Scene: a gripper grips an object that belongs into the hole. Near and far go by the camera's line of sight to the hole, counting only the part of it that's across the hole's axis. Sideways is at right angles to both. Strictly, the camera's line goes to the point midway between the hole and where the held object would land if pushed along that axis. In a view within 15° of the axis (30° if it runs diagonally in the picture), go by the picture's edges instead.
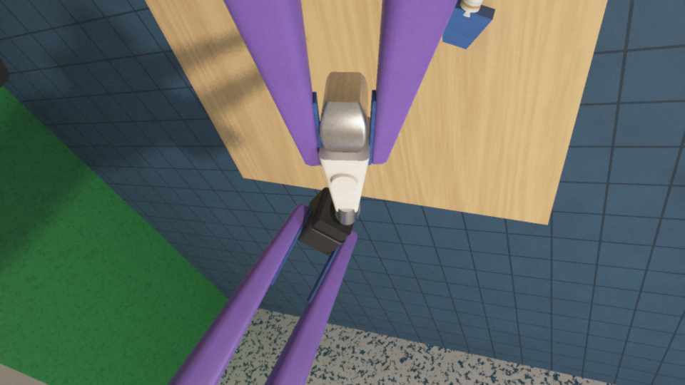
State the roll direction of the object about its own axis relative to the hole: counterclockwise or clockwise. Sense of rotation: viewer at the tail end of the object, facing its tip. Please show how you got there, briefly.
Across its tip, its midline runs from (335, 209) to (359, 210)
Matched to the hole, that would run from (336, 208) to (358, 212)
So it's rolled about 11° counterclockwise
So: counterclockwise
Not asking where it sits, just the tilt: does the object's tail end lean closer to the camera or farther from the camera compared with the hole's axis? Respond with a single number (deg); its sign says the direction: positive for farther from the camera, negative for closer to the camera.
-11
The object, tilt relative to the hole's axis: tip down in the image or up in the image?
down
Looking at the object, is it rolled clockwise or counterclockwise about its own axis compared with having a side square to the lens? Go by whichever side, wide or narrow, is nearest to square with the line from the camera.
clockwise
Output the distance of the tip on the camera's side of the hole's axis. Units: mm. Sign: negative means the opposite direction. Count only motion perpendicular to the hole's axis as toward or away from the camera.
5.5
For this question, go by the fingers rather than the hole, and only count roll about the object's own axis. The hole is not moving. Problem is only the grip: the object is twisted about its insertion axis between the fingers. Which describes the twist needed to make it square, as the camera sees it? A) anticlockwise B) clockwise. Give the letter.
A
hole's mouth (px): (341, 208)
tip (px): (347, 210)
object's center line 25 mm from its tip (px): (346, 171)
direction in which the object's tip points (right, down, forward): [0.02, 0.65, 0.76]
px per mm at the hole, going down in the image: 2.1
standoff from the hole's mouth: 9.6 mm
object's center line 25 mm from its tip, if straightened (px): (376, 185)
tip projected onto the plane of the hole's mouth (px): (337, 218)
